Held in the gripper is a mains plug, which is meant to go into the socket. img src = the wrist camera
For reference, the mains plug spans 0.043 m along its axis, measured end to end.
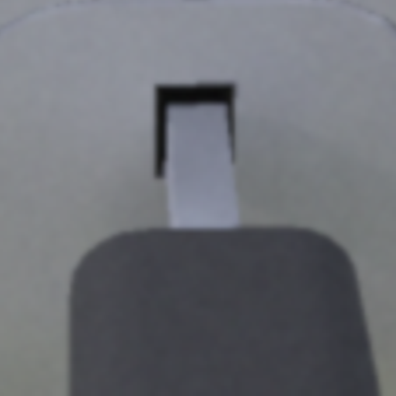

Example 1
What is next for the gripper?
It's lined up and straight, so guide it straight in.

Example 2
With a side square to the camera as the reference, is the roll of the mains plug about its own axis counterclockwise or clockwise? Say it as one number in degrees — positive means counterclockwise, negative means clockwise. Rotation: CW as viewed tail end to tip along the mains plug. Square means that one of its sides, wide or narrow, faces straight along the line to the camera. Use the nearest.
-4.7
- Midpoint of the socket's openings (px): [192, 255]
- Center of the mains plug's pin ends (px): [193, 264]
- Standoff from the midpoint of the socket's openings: 1.2 mm
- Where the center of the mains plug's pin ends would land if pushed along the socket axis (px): [192, 252]
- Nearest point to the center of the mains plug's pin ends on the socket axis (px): [193, 267]
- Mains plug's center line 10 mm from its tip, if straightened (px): [202, 369]
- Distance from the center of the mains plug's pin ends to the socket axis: 0.3 mm
